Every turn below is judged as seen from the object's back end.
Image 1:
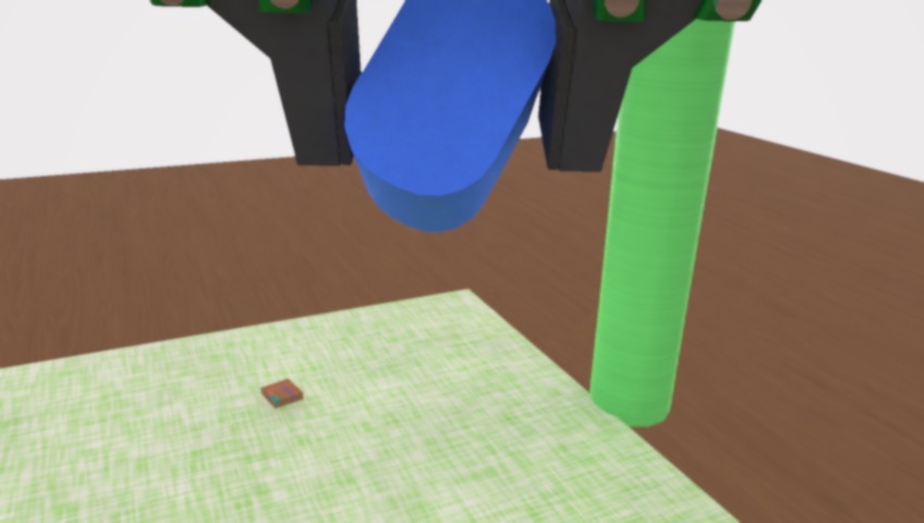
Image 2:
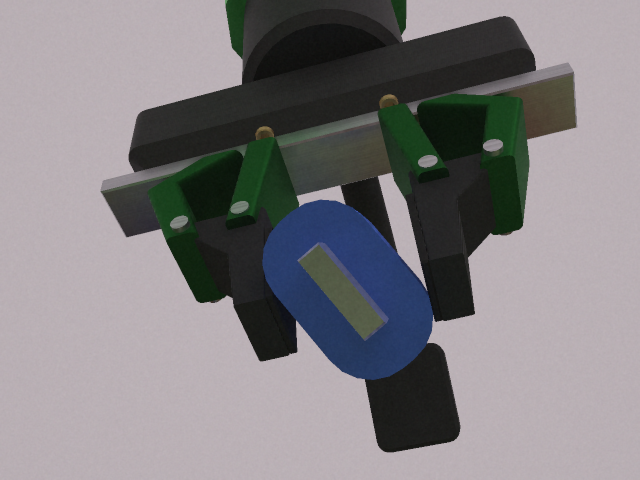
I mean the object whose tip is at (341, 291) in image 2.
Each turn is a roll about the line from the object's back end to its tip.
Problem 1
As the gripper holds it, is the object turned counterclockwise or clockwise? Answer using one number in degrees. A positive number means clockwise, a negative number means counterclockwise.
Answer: 27
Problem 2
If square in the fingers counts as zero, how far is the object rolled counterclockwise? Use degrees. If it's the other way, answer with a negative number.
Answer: -27
